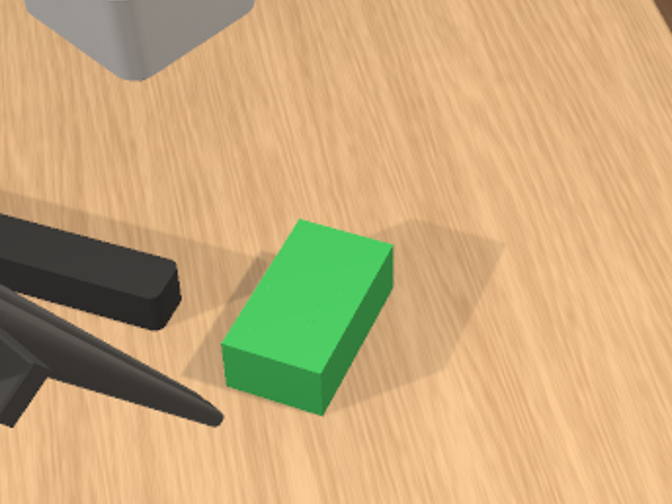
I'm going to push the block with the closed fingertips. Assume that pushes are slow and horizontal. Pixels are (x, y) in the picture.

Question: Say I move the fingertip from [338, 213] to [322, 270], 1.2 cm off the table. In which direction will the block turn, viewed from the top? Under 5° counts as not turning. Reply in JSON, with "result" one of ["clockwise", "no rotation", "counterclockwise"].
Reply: {"result": "no rotation"}
